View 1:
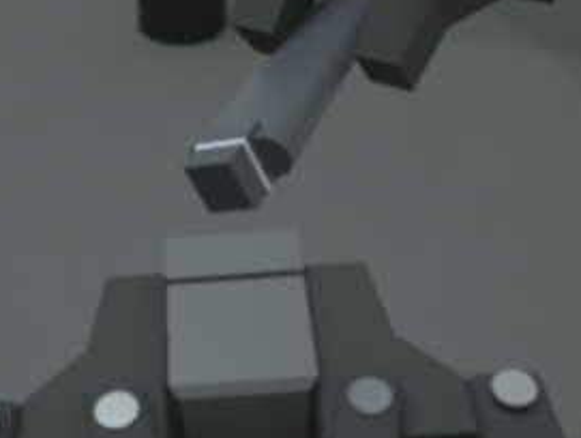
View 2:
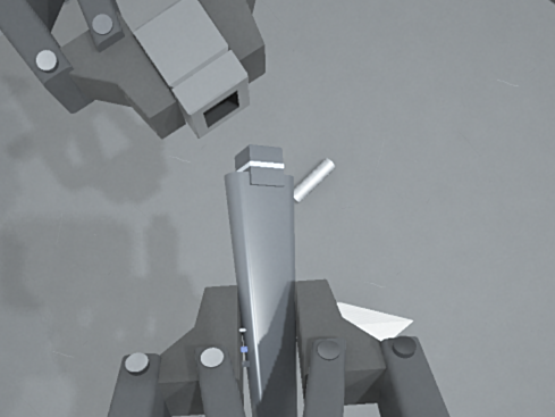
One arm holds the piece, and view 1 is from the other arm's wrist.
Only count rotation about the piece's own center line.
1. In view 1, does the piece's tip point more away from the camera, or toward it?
toward
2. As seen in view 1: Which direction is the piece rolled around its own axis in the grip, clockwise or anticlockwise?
anticlockwise
